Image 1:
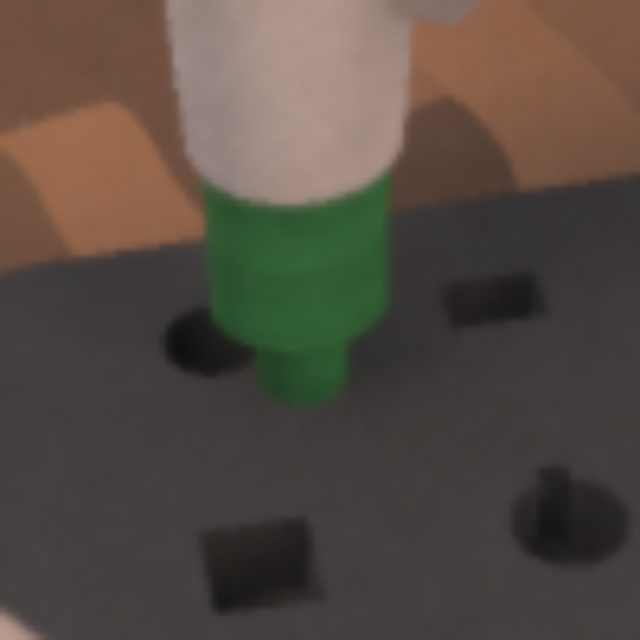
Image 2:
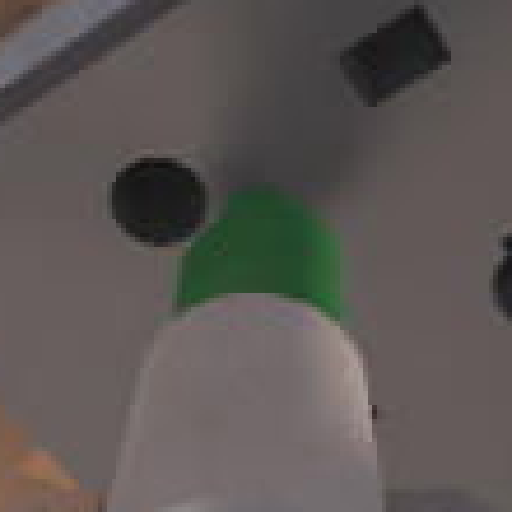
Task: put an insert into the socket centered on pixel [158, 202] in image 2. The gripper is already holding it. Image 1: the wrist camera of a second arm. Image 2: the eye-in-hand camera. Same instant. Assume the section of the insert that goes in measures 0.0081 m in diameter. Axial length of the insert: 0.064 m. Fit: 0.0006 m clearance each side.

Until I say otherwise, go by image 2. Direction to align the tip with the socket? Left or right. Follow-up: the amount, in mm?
Left, 10 mm
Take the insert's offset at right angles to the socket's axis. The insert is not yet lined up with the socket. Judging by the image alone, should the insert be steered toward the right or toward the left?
Toward the left
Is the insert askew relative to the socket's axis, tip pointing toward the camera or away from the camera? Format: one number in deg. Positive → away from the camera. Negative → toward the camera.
0
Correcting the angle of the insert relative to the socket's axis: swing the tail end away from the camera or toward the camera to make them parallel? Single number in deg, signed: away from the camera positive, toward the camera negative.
0
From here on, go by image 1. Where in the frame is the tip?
(301, 375)
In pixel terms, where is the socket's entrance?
(212, 340)
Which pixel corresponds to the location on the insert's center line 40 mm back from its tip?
(289, 12)
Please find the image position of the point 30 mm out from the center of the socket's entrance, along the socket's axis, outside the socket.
(193, 82)
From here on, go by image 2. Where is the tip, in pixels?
(261, 222)
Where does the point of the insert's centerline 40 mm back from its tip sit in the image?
(249, 484)
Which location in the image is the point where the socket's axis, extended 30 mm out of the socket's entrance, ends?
(127, 381)
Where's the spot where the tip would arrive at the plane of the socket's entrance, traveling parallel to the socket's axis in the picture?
(262, 218)
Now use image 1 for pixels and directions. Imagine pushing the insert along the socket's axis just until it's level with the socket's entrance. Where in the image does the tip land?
(301, 380)
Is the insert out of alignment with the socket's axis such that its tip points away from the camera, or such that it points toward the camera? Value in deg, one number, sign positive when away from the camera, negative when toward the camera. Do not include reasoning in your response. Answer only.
0
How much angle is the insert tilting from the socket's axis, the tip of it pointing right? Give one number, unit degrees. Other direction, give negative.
0
